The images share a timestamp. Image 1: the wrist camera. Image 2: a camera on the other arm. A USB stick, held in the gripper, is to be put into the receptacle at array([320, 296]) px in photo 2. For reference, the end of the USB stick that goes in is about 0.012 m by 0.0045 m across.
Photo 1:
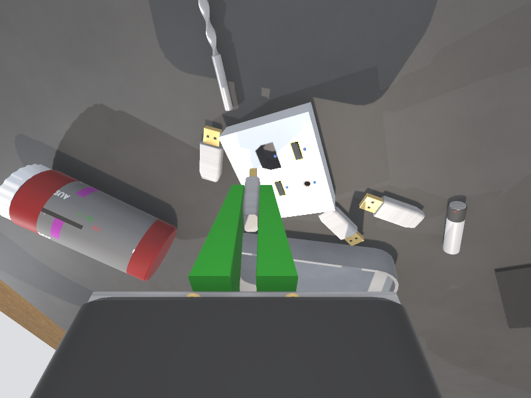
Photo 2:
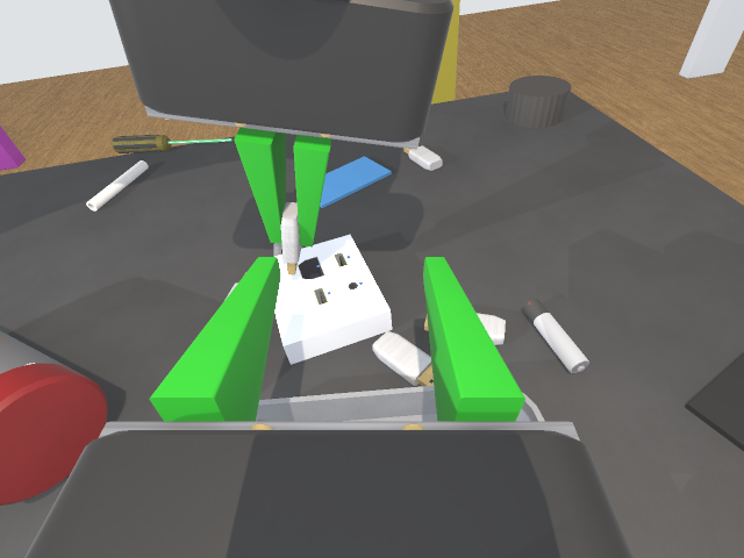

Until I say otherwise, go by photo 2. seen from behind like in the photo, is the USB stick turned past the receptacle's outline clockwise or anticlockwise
clockwise
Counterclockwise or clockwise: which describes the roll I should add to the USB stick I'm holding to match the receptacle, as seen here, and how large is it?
Counterclockwise, 21°.
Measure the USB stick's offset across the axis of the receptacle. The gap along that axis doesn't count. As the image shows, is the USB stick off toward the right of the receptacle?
No
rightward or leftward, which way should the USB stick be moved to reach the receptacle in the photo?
rightward
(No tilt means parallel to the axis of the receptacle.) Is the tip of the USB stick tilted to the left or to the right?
The tip is tilted to the left.
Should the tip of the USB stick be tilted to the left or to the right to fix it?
The tip should be tilted to the right.
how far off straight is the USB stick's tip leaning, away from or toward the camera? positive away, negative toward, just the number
+7°
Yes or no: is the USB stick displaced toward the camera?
No
